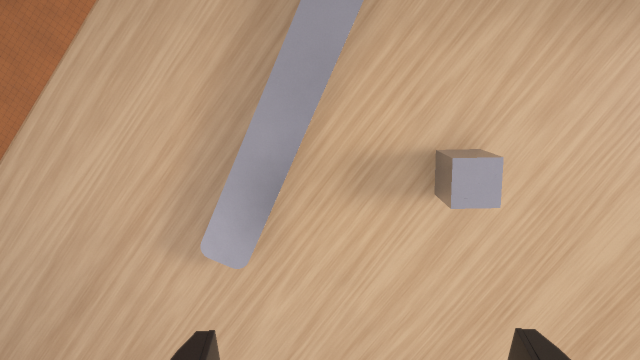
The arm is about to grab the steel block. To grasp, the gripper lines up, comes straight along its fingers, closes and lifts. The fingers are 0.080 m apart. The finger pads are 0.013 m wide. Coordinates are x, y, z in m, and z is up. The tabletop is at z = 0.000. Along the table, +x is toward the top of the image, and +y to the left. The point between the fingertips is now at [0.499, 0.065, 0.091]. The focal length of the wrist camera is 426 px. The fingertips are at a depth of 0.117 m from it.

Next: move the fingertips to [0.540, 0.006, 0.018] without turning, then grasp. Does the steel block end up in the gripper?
Yes.

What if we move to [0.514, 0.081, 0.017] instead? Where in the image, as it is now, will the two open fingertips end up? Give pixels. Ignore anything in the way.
[222, 218] and [404, 216]

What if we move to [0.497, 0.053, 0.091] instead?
[261, 354] and [553, 352]

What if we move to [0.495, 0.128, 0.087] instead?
[1, 350] and [279, 348]

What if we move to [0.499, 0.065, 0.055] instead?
[243, 288] and [466, 286]

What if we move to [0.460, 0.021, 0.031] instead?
[357, 348] and [544, 347]

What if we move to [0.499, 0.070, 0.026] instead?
[243, 257] and [432, 256]
